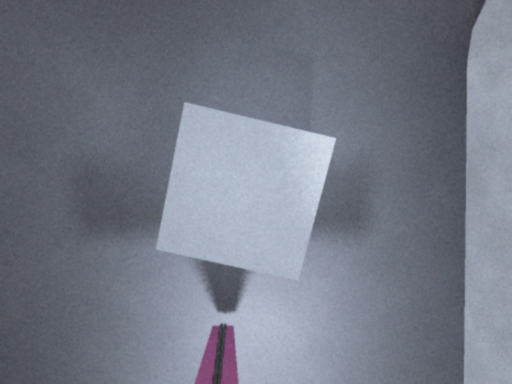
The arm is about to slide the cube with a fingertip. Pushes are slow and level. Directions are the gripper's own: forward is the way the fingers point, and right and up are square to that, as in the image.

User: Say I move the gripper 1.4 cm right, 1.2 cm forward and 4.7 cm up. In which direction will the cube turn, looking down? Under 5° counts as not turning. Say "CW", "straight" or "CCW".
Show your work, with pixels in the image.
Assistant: The push goes from [224, 337] to [262, 212].
In the image, it goes mostly up.
The center of mass is at [245, 184].
The push's line passes right of the center of mass.
Pushing up, right of the center of mass, turns it counterclockwise.
Answer: CCW
